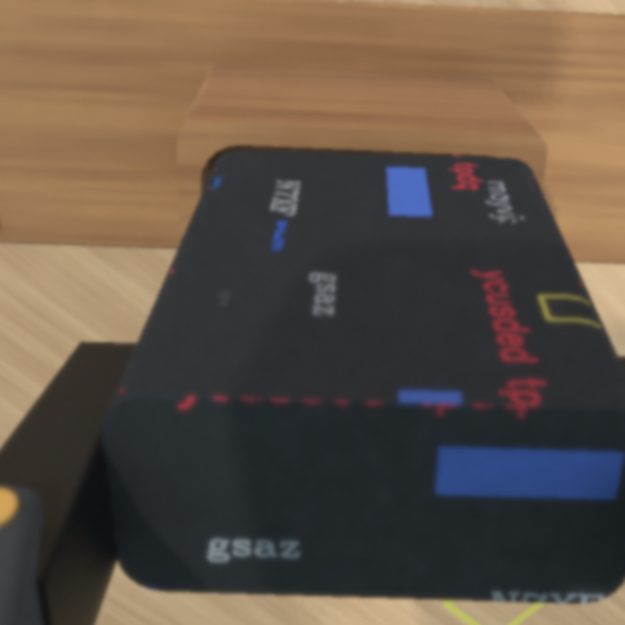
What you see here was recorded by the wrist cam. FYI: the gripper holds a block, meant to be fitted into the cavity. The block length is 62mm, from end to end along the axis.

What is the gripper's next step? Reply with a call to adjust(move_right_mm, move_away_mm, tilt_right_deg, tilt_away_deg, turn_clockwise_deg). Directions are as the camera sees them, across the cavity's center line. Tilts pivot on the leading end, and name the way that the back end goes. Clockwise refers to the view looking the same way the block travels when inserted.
adjust(-2.2, 5.8, 4, -3, 2)
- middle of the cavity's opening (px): (359,229)
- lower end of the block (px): (371,224)
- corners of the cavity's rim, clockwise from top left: (200,143), (525,156), (504,307), (201,297)

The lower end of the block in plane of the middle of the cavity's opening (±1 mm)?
no
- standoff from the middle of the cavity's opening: 13 mm
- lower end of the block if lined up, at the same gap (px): (363,259)
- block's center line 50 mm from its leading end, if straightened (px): (400,402)
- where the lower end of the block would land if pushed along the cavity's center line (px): (367,196)
